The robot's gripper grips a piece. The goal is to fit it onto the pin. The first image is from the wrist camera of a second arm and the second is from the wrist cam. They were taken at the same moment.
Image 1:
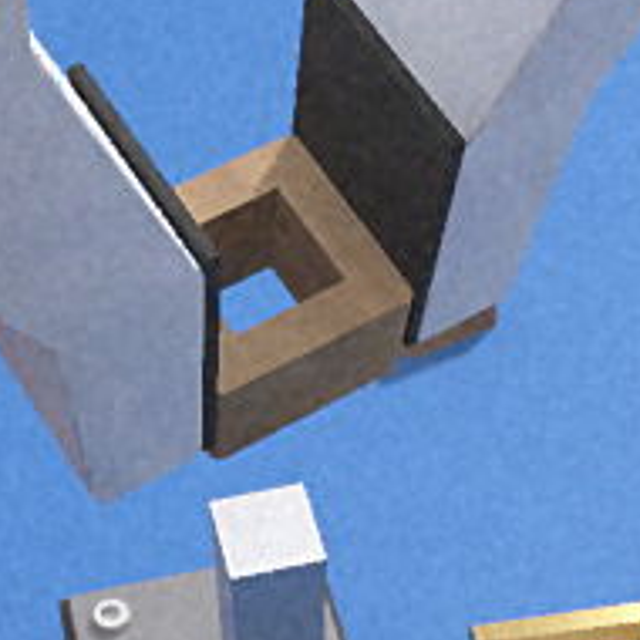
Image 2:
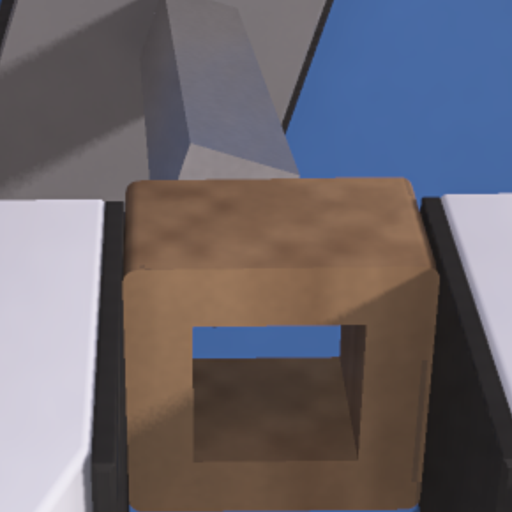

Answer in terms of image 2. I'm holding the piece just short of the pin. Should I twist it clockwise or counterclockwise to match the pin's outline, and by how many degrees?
Clockwise, 19 degrees.

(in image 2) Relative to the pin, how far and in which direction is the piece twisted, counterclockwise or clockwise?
It's twisted 19° counterclockwise.

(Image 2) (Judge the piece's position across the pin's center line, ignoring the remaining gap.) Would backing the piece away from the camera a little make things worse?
No

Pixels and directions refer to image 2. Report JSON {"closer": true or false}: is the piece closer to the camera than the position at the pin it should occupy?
{"closer": true}

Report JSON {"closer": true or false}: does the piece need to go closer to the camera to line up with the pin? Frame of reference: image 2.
{"closer": false}

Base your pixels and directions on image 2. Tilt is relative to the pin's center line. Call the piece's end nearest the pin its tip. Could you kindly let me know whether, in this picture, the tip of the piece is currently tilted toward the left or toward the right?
The tip is tilted toward the right.

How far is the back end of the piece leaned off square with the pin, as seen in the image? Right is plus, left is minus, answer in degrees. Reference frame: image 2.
-4°

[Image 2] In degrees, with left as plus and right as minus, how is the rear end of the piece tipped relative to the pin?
+4°

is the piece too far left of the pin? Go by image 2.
no

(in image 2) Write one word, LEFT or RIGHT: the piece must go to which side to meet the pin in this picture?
LEFT

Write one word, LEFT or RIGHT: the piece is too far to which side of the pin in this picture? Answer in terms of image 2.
RIGHT

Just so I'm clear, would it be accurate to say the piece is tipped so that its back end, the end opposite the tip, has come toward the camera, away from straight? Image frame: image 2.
No

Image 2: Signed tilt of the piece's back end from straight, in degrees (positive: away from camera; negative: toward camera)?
+10°
